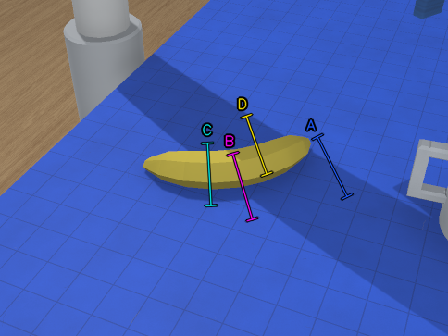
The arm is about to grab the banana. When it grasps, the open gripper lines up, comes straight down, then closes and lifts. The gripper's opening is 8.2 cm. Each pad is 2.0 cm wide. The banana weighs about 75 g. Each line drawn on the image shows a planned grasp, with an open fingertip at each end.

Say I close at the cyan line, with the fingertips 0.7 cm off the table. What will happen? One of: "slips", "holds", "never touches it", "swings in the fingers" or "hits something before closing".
holds
